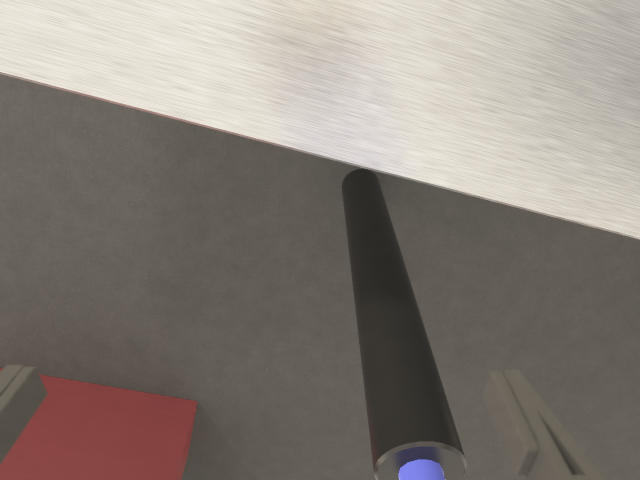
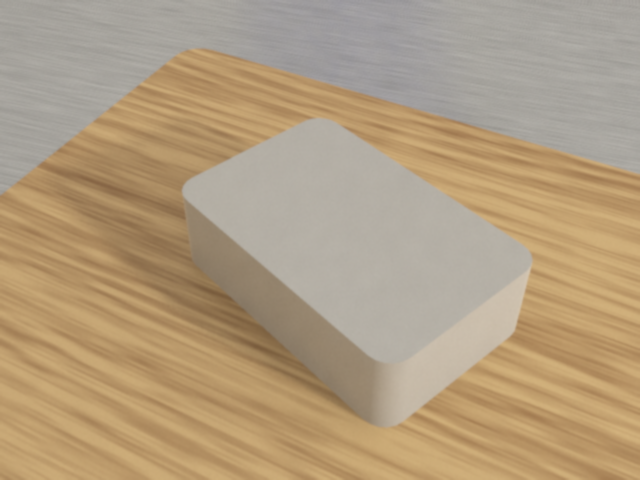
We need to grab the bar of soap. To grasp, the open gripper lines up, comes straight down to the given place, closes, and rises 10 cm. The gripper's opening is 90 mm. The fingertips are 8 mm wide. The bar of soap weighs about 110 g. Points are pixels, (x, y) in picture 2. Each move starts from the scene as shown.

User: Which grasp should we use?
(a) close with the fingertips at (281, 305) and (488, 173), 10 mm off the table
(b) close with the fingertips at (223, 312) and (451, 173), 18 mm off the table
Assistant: (b)

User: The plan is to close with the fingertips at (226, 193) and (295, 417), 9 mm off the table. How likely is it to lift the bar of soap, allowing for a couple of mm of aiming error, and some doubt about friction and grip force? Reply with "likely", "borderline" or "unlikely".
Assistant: unlikely

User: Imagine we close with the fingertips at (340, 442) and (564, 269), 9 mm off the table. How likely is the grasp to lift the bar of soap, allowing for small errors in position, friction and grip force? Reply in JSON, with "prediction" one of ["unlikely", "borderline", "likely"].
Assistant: {"prediction": "borderline"}
